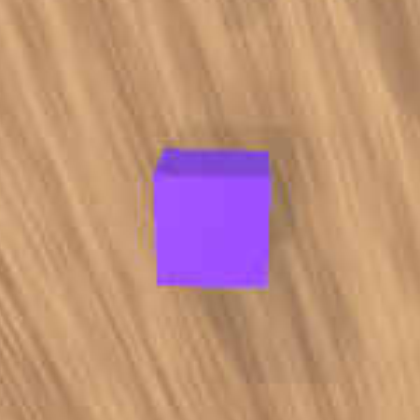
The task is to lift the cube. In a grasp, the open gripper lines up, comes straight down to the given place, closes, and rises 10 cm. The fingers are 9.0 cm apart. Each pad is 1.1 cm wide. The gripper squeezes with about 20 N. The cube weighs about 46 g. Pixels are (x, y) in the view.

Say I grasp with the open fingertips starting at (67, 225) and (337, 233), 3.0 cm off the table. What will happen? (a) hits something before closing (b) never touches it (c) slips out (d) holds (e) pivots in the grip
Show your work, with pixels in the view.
Way in: clear.
The fingers overlap it by 0.7 cm from their tips.
Width at the pads: 3.6 cm
Once gripped, the pads press on it head-on.
Weight: about 46 g
Center of mass: (214, 216), 0.1 cm horizontally from the middle of where it's gripped
The pads can hold that.
Answer: d
